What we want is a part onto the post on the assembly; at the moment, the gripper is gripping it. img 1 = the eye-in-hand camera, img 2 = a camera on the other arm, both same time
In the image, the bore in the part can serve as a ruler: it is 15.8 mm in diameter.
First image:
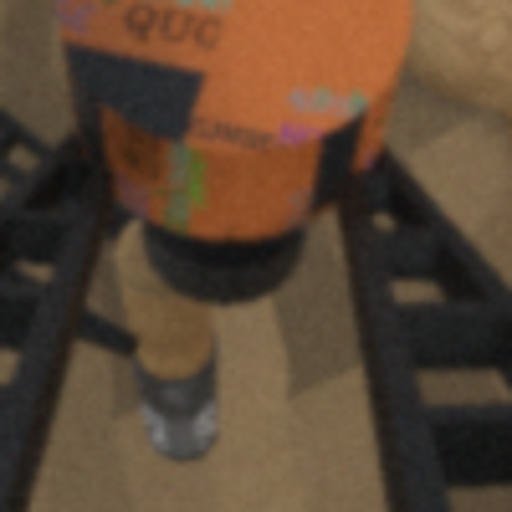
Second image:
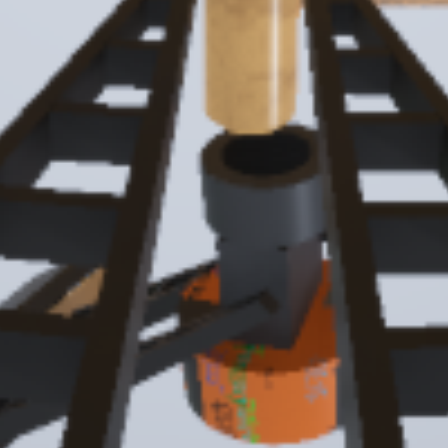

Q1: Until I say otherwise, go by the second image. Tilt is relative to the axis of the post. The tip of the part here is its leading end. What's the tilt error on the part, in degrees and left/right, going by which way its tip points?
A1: 4° left
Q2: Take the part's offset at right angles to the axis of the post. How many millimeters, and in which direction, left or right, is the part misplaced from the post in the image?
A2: 2.8 mm, right
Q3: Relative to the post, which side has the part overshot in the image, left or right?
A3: Right
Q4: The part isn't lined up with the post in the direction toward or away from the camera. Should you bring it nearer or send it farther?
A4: Nearer
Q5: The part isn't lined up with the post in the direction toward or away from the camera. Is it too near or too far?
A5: Too far
